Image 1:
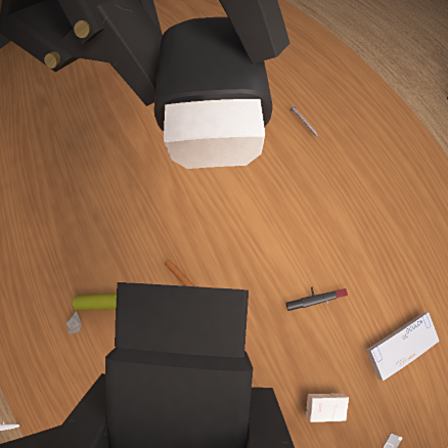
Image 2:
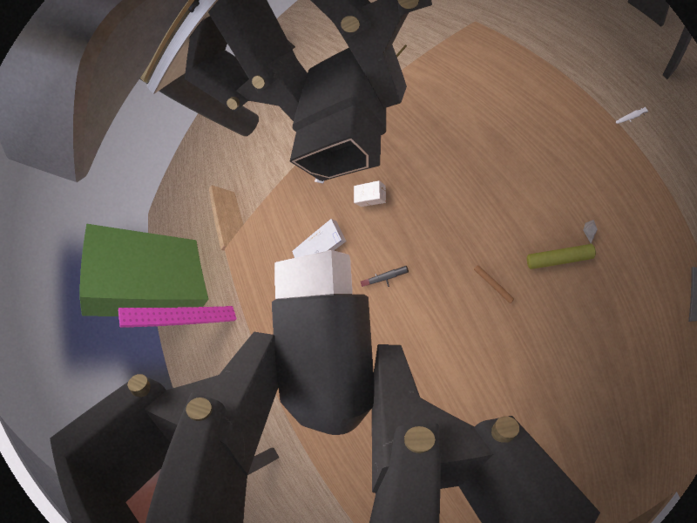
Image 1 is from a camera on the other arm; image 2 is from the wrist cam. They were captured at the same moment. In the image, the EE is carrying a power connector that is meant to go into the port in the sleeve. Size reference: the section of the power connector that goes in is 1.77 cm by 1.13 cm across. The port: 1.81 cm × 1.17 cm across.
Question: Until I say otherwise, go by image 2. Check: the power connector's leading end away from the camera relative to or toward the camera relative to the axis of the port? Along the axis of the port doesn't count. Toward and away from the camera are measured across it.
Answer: away
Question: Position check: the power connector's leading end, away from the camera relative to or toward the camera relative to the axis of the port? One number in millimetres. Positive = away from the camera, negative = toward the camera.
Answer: 3.0
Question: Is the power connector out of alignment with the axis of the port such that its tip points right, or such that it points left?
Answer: left
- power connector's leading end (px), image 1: (215, 153)
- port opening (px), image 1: (186, 286)
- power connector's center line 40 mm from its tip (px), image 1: (209, 33)
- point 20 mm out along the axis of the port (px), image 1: (194, 177)
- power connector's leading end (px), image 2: (316, 259)
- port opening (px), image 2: (334, 162)
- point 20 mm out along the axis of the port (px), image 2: (326, 234)
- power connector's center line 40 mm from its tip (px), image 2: (327, 419)
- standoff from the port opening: 25.6 mm
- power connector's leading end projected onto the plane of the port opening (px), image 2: (326, 167)
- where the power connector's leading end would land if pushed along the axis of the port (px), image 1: (205, 288)
